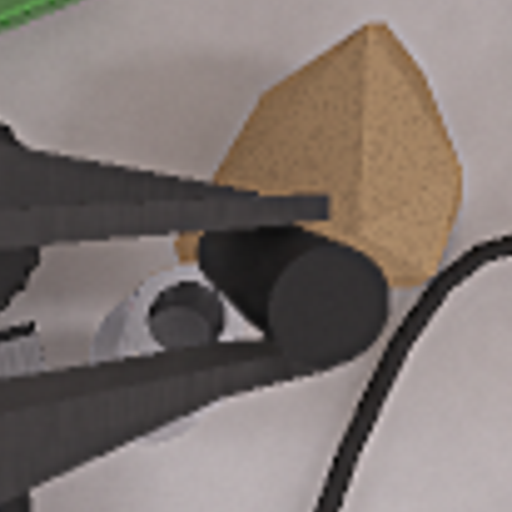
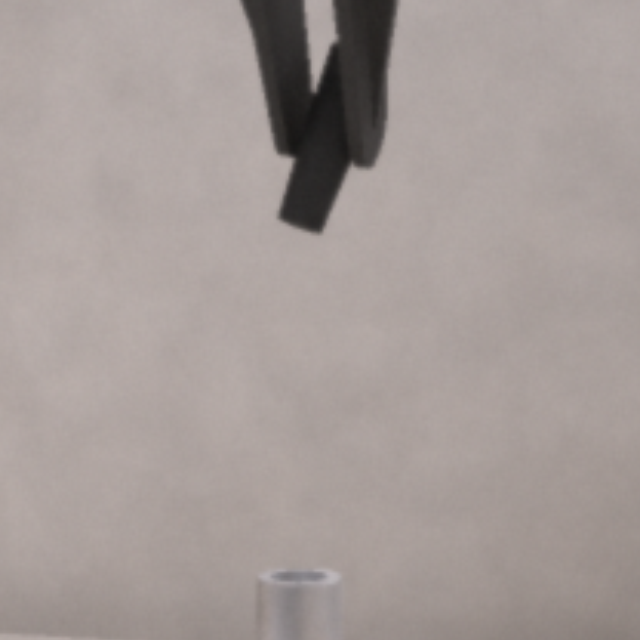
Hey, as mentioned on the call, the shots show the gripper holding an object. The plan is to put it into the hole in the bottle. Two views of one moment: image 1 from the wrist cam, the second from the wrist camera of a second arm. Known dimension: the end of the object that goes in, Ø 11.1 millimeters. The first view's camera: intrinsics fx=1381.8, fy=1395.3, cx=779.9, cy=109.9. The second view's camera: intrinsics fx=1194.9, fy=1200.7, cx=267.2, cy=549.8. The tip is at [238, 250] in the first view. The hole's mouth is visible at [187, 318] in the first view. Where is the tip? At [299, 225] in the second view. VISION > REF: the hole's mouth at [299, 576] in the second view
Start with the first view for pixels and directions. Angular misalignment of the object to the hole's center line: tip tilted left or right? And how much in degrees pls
left, 11.5 deg

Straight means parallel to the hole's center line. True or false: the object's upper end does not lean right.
false

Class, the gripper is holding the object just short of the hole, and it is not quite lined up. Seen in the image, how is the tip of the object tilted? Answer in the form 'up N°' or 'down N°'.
up 17.0°

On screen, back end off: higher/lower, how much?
Lower, 17.0°

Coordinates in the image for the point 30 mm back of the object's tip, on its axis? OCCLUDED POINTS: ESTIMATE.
[320, 299]

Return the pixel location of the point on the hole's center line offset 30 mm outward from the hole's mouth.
[200, 293]

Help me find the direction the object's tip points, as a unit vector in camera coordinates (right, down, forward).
[-0.58, -0.08, 0.81]

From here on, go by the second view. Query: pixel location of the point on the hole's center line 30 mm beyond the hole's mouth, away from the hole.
[297, 427]

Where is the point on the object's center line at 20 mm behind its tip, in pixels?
[335, 124]

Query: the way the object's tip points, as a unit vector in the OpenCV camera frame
[-0.34, 0.93, 0.12]

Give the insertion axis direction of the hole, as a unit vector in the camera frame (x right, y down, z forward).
[0.01, 0.98, 0.18]

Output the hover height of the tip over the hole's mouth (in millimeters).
69 mm

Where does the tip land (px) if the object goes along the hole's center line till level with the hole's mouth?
[302, 574]

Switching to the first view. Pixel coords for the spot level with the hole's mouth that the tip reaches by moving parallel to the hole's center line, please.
[199, 318]
